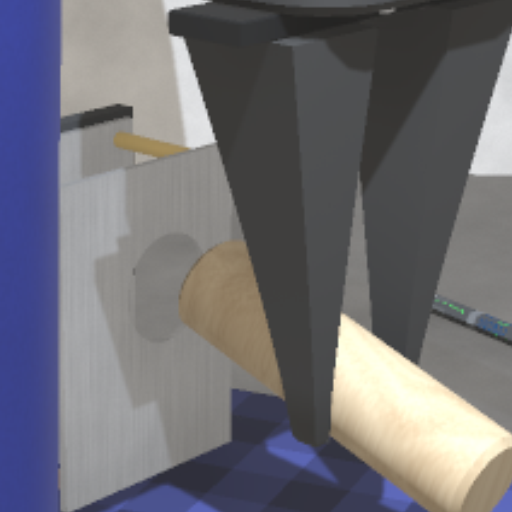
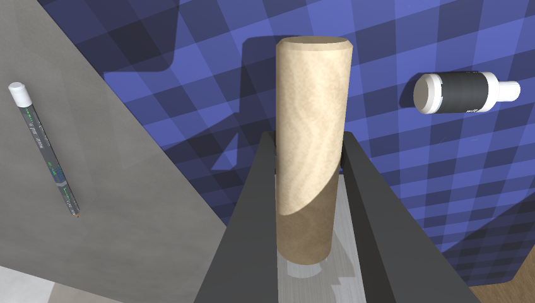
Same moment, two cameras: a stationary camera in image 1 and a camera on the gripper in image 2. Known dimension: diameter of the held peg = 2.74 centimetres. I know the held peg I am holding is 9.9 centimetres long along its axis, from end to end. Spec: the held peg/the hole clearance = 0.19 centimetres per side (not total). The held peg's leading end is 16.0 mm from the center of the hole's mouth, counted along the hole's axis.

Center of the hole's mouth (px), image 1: [168, 287]
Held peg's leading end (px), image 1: [209, 279]
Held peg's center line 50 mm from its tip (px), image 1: [344, 379]
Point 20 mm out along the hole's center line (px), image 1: [220, 304]
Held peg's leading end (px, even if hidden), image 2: [303, 246]
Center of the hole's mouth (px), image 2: [300, 249]
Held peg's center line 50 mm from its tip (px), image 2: [307, 159]
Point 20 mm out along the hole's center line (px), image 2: [303, 231]
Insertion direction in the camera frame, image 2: [0.00, 0.70, 0.72]
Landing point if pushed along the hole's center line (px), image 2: [300, 260]
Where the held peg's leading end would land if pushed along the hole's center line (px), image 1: [168, 266]
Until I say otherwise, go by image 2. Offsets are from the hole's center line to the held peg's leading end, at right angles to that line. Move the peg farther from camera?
Yes
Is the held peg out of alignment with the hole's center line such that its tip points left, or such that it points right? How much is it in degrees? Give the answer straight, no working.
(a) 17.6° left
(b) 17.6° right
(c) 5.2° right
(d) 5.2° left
c
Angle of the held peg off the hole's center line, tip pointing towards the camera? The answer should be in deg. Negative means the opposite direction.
18.4
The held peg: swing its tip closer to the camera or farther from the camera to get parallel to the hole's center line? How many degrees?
Farther, 18.4°
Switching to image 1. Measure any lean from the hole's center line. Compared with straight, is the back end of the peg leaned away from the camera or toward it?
Away from the camera
